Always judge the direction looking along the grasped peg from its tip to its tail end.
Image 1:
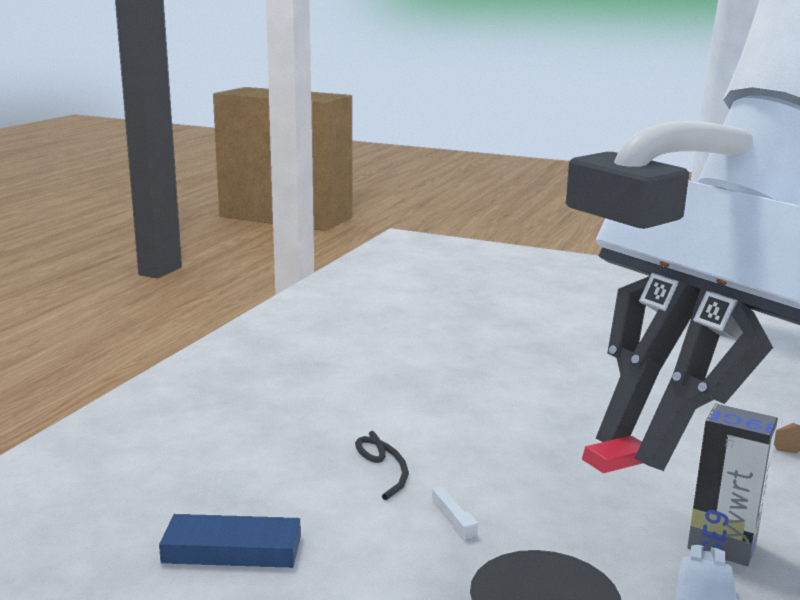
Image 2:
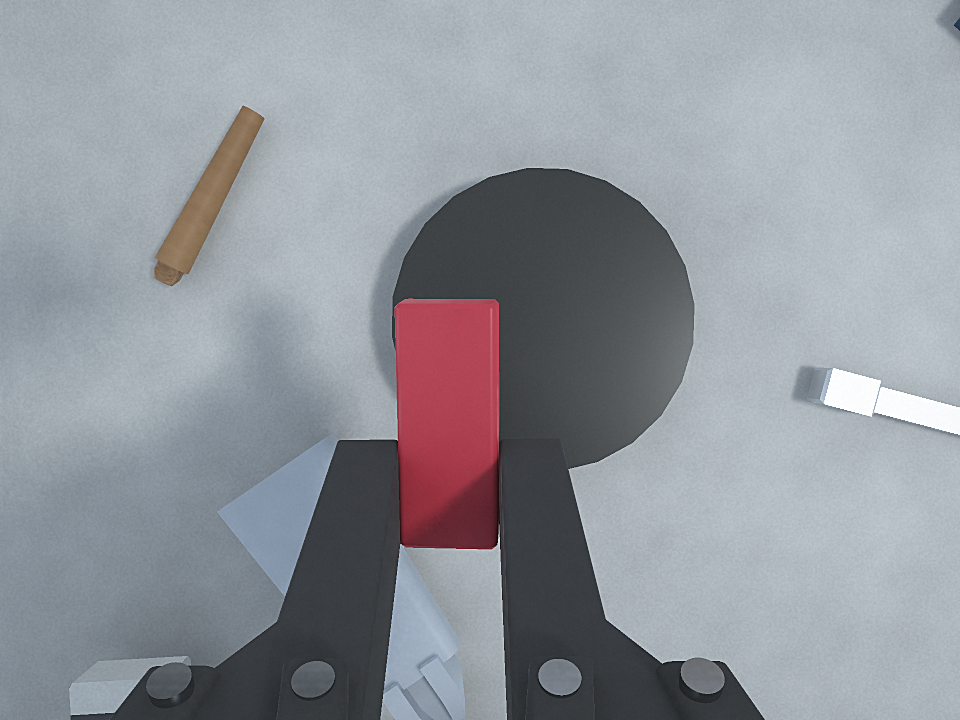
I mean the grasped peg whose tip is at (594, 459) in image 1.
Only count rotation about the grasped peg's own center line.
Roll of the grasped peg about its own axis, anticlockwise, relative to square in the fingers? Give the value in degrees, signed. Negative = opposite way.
-4
